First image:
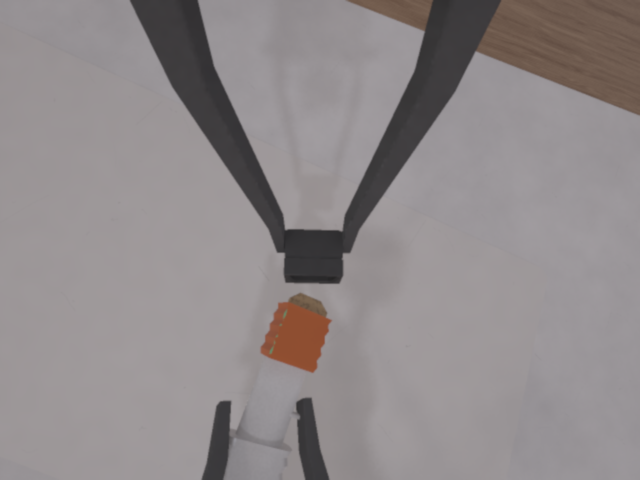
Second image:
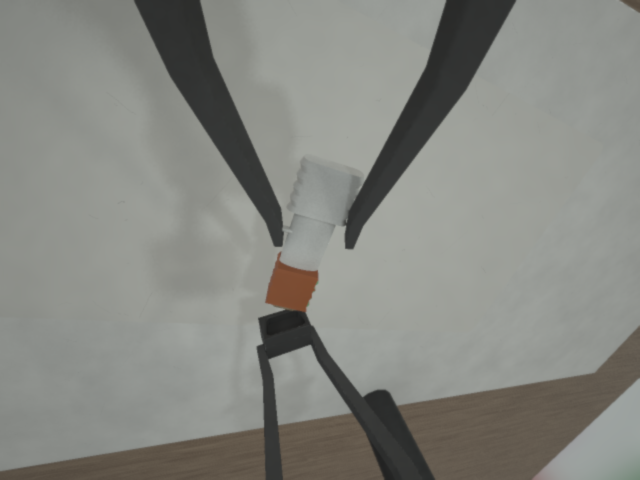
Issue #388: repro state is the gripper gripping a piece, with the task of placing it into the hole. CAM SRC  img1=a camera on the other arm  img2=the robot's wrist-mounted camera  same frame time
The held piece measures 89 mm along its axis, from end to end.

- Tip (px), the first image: [309, 297]
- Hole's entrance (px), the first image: [313, 279]
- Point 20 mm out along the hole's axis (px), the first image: [312, 321]
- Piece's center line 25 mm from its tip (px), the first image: [291, 347]
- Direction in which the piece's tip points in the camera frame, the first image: [0.32, -0.88, 0.34]
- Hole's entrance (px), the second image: [284, 321]
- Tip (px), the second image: [283, 305]
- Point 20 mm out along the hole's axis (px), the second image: [283, 300]
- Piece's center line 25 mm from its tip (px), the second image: [295, 274]
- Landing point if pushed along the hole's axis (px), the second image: [284, 313]
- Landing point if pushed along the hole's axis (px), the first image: [309, 282]
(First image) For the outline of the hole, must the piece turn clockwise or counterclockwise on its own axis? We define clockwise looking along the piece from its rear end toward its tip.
Counterclockwise
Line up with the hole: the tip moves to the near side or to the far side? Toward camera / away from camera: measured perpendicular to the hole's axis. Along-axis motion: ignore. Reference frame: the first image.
Near side
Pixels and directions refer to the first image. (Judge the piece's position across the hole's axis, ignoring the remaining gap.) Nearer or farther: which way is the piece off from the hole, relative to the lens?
Farther
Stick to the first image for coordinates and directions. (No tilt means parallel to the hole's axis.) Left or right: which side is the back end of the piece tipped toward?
Left
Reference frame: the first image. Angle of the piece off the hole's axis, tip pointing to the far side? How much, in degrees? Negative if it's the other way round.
-2
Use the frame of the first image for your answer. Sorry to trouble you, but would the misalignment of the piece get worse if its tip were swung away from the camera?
No
